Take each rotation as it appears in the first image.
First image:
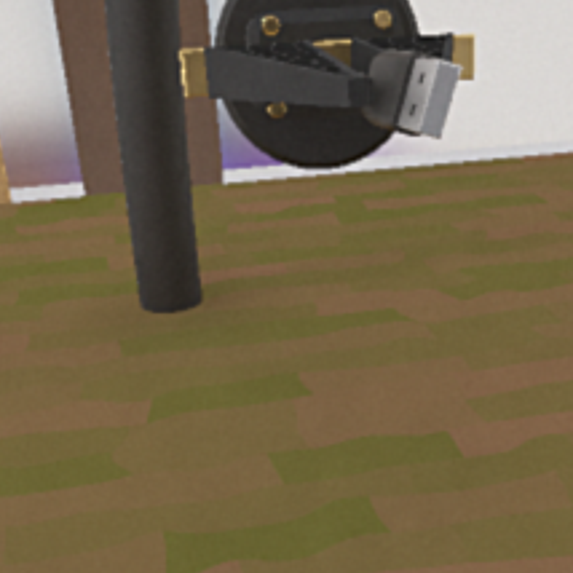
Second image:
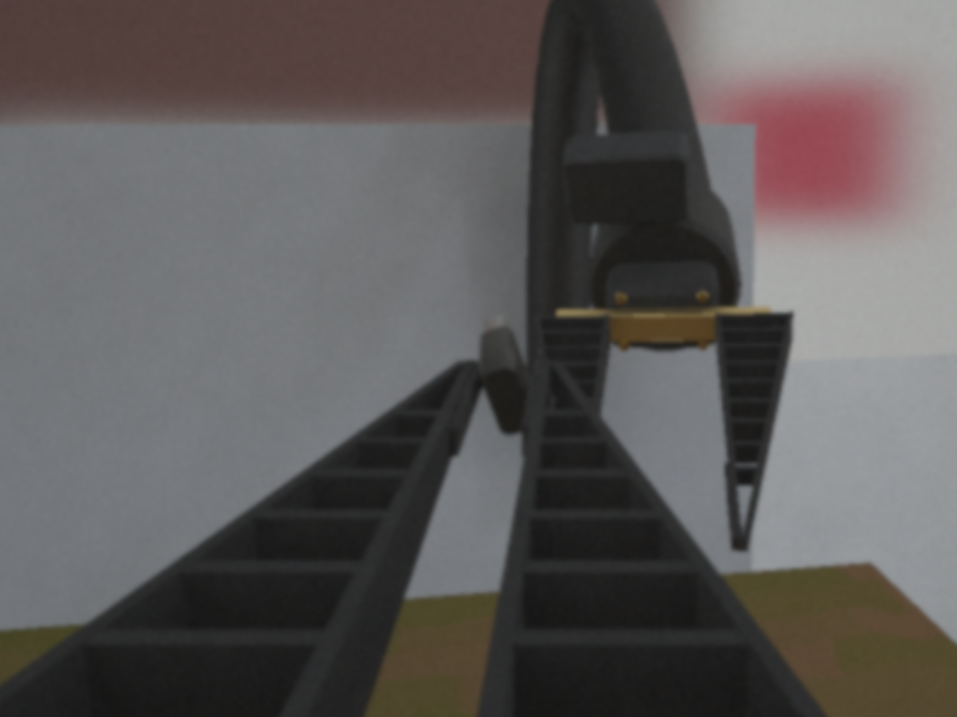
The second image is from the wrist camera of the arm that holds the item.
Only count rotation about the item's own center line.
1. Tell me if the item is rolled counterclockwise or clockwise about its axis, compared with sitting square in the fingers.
Clockwise
